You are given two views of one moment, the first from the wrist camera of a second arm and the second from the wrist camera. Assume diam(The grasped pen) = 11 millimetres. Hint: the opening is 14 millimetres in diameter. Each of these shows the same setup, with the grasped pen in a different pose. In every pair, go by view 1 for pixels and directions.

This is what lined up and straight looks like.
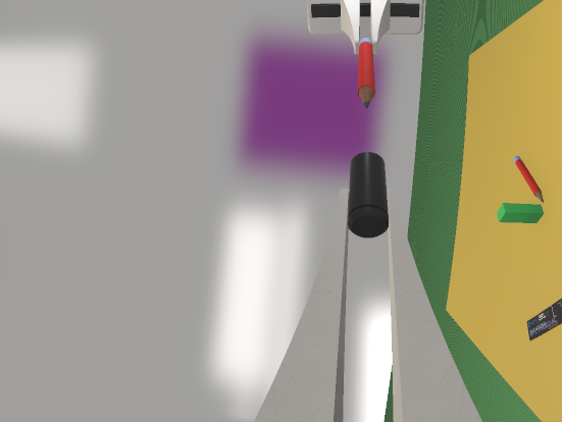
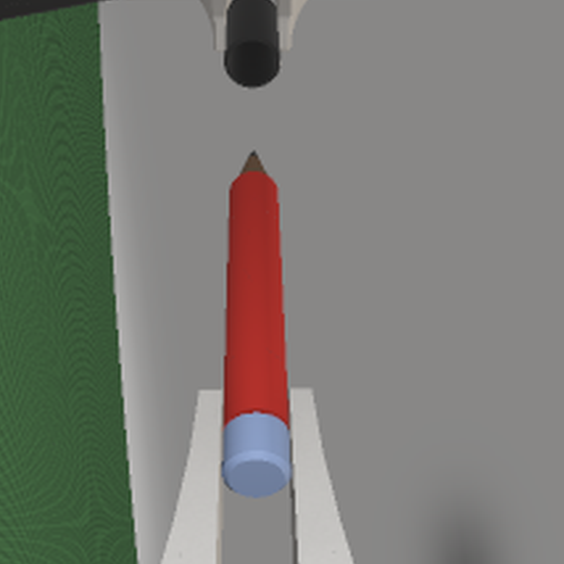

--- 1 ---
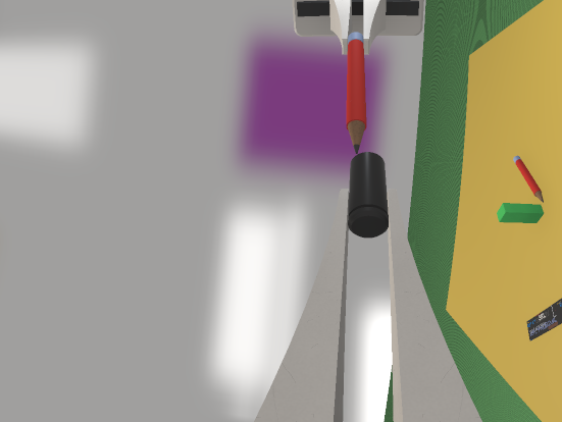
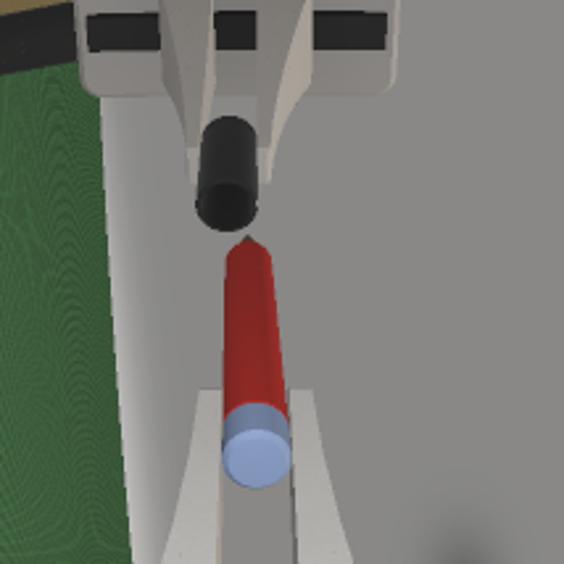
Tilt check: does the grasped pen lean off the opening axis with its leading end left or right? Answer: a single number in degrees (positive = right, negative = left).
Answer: 1
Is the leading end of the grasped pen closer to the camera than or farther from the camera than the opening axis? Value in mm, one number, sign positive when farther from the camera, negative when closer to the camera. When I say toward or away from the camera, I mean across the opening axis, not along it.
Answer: 2

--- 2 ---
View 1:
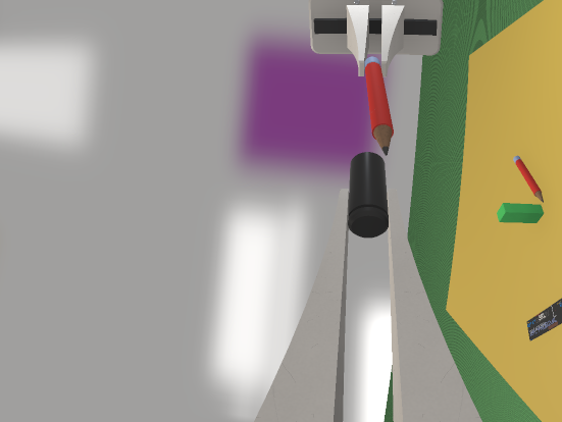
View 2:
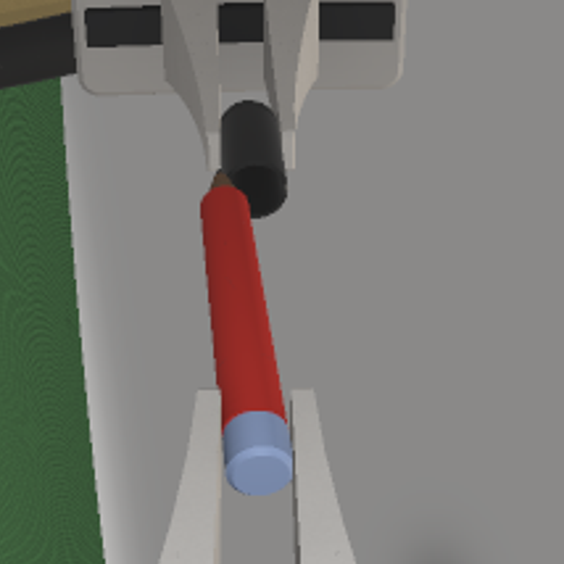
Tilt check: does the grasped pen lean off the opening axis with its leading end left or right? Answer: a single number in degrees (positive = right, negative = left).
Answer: 3
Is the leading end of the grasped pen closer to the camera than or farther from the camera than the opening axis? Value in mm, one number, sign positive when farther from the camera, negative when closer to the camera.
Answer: -6

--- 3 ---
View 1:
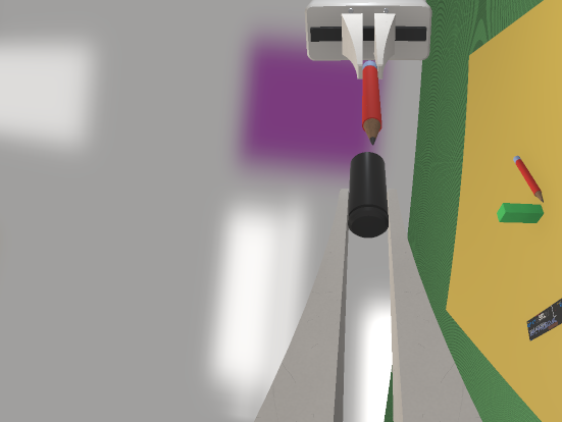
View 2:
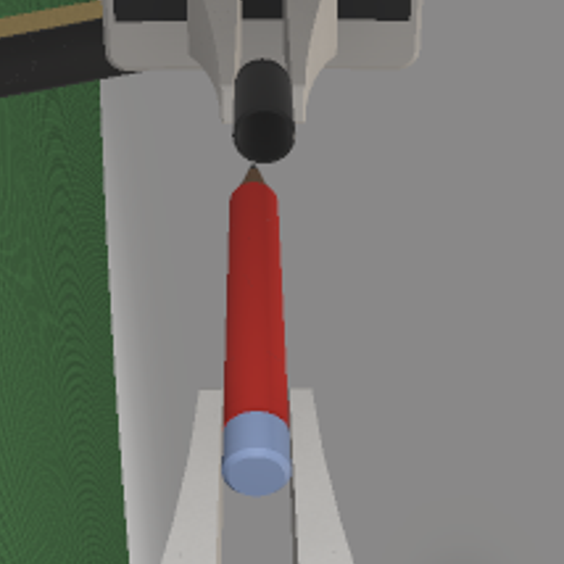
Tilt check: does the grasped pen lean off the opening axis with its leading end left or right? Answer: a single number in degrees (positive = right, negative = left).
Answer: 0
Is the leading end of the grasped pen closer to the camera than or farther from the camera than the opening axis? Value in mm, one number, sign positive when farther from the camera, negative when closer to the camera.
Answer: 0

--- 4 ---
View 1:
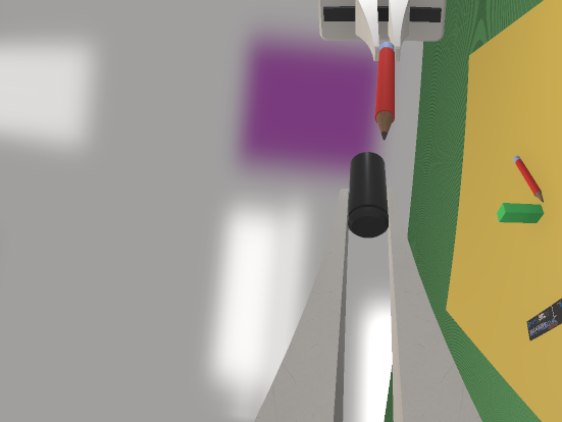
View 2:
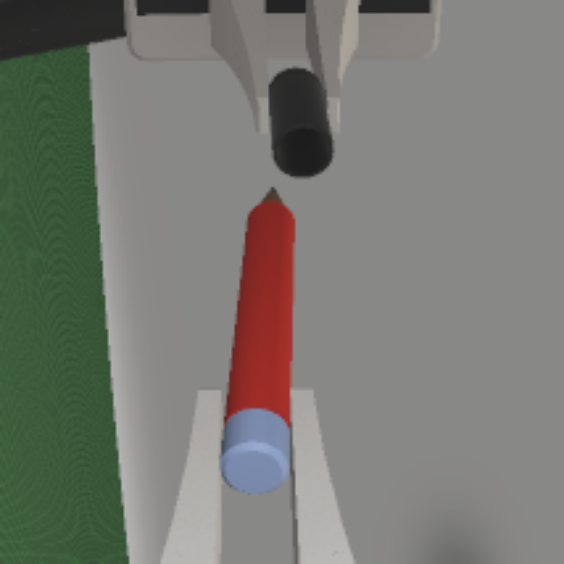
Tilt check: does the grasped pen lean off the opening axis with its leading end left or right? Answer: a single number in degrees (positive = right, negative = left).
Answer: -4
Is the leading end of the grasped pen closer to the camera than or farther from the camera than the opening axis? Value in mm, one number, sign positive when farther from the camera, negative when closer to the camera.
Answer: 0

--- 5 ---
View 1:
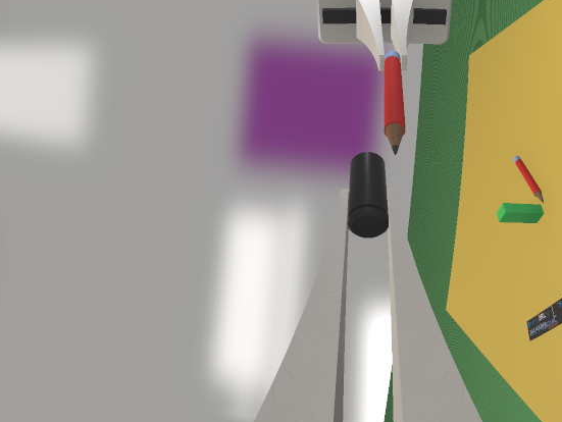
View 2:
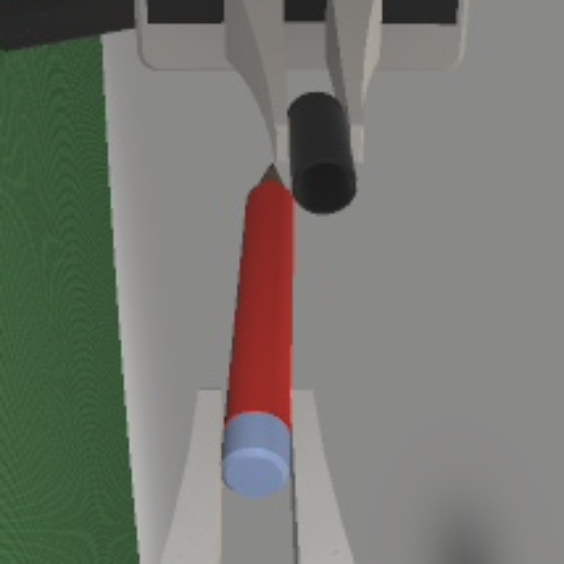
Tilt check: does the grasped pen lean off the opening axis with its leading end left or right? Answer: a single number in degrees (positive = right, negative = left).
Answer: -3
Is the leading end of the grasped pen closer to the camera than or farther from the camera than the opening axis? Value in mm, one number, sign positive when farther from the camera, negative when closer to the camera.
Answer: -6
